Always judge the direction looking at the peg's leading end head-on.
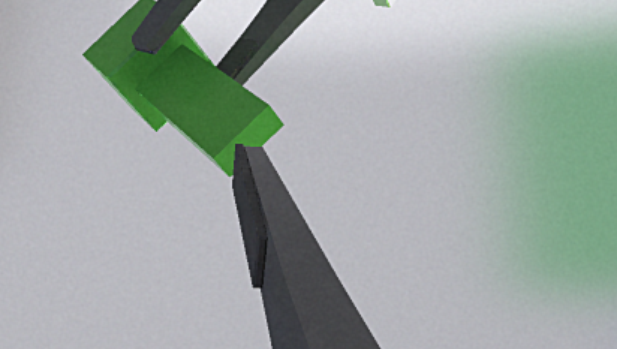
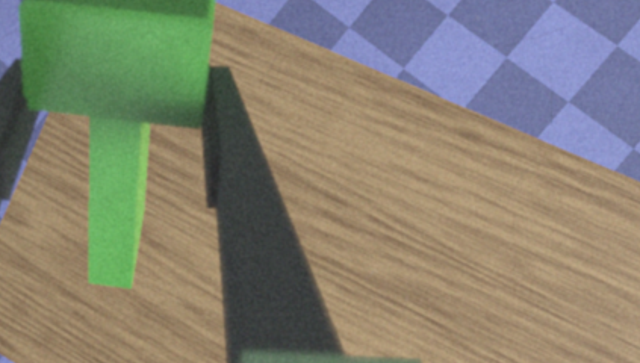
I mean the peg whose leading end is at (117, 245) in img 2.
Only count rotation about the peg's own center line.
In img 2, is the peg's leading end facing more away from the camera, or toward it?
Away
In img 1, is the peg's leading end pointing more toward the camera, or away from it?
Toward
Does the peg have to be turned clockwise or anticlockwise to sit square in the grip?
Clockwise
